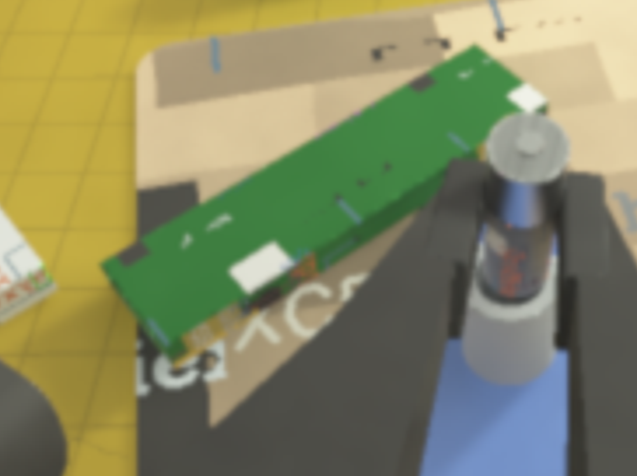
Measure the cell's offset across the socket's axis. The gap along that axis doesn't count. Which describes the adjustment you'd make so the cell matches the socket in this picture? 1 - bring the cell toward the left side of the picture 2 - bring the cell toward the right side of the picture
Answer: 1
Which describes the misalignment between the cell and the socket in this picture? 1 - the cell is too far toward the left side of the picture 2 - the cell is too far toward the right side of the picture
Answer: 2
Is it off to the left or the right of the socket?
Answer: right
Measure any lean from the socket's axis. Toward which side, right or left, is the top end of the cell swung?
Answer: right
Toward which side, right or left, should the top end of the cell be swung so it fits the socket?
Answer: left
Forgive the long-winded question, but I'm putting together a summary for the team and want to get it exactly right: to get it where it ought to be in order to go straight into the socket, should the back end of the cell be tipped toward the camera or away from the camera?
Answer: Away
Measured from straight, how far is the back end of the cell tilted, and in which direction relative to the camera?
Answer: 10°, toward the camera
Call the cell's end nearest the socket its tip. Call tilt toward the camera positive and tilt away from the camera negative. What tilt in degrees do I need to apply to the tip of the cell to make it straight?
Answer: +10°
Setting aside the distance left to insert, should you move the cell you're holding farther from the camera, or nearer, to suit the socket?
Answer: Farther
